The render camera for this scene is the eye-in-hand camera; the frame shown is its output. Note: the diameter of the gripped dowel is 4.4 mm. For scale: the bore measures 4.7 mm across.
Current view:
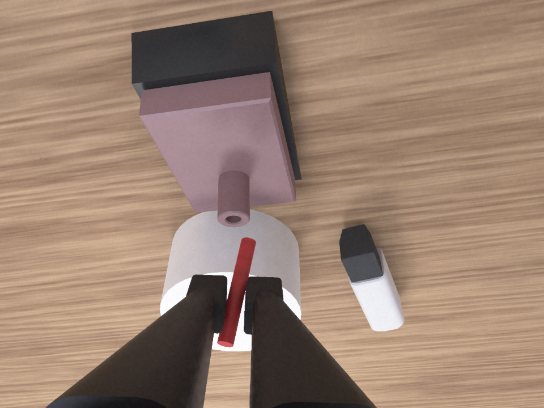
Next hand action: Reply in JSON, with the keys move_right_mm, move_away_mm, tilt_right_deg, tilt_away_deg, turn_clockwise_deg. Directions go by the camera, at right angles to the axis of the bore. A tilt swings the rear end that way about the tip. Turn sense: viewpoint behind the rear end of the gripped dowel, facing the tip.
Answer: {"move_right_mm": -4.5, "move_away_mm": 3.6, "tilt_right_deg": 12, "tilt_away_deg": 1, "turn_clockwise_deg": 0}
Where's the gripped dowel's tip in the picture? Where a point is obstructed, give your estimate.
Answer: (248, 241)
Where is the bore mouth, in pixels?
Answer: (233, 220)
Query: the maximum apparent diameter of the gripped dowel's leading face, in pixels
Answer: 15 px
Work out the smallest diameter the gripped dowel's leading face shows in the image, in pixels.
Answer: 7 px
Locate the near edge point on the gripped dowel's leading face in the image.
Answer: (248, 237)
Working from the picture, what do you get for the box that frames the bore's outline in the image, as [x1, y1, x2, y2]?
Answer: [226, 216, 241, 223]
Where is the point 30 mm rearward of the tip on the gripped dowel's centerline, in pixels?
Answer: (226, 340)
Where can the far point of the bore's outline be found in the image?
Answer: (233, 223)
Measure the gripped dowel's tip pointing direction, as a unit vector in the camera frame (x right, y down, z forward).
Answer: [0.17, -0.83, 0.53]
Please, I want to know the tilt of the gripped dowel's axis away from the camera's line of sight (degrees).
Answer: 62°
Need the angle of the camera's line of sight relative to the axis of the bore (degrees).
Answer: 60°
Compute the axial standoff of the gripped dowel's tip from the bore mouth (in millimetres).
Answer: 9.1 mm
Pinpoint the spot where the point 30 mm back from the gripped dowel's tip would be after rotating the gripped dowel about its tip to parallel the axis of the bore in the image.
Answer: (249, 343)
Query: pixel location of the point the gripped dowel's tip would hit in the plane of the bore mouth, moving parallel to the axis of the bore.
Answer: (248, 214)
